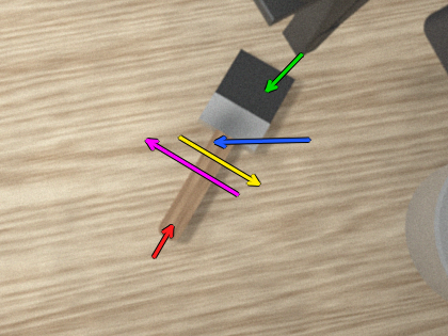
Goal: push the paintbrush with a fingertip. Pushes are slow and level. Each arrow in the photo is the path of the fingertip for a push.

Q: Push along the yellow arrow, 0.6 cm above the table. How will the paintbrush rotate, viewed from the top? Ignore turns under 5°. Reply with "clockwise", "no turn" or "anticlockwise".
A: anticlockwise
